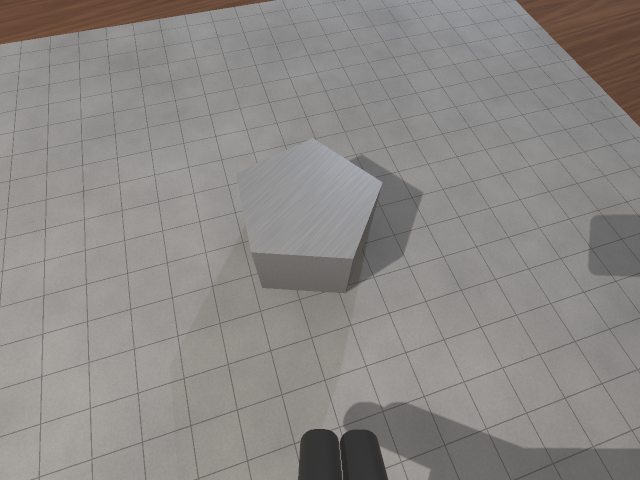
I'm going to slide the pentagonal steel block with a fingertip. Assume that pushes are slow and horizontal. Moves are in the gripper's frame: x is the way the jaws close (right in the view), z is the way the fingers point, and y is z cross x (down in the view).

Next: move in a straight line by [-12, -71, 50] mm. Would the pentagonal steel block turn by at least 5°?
No

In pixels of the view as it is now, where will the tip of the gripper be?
[310, 230]

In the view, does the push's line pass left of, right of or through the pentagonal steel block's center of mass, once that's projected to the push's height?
Through it

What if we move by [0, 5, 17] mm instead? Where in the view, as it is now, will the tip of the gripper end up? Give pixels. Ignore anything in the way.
[336, 425]

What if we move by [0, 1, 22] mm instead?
[335, 410]
